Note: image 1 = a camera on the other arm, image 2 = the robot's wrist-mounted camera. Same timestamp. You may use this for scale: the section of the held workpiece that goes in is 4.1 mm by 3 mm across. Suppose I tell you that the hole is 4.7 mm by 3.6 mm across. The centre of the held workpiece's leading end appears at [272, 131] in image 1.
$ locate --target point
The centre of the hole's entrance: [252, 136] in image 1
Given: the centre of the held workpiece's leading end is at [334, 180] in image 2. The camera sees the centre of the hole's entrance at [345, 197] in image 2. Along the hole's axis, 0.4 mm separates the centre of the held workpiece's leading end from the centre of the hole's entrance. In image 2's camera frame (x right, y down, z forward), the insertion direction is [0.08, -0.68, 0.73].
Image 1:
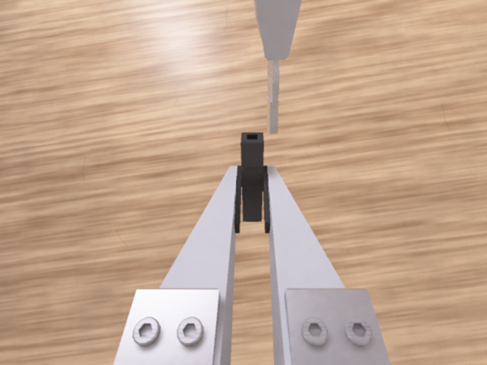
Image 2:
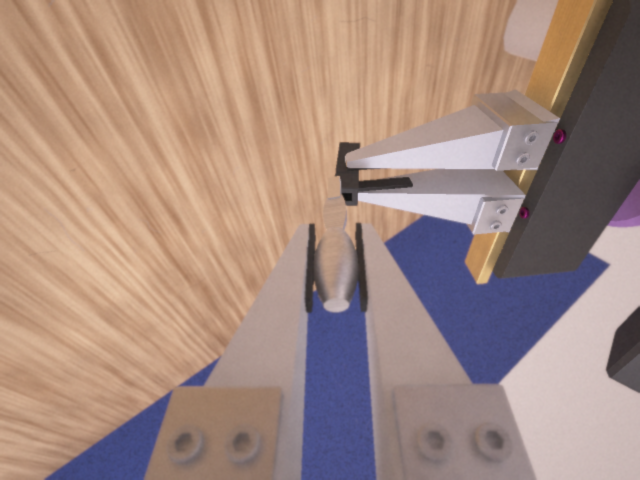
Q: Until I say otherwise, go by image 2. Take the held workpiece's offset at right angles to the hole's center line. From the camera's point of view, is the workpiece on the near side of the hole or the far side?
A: The near side.
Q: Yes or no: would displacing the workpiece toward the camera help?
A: No
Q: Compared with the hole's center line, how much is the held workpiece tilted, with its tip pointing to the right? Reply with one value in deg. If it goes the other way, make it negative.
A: -5
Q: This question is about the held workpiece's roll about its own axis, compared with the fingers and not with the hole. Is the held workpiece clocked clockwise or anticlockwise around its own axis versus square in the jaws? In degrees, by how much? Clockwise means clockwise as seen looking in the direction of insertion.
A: Anticlockwise, 11°
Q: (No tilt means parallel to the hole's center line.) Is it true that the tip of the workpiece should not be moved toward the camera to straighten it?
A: Yes
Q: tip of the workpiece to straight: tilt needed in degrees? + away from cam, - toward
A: +2°
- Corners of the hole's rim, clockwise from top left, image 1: [247, 134], [257, 134], [257, 139], [247, 139]
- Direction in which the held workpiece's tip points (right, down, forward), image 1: [0.04, 0.77, 0.63]
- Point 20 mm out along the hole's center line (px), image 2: [342, 232]
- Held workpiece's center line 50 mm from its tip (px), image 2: [336, 293]
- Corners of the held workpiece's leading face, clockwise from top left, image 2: [328, 177], [339, 175], [341, 182], [329, 184]
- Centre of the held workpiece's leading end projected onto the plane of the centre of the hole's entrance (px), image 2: [334, 179]
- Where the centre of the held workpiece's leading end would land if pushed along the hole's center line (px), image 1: [272, 132]
